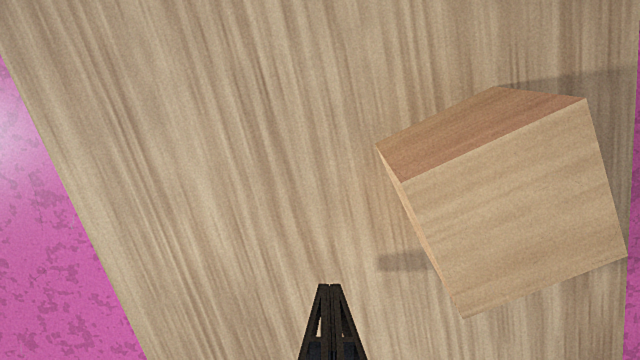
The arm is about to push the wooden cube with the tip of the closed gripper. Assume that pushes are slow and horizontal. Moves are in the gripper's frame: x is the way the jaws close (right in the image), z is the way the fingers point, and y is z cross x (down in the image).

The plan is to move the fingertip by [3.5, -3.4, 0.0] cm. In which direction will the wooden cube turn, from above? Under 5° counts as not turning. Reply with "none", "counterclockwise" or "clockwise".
none
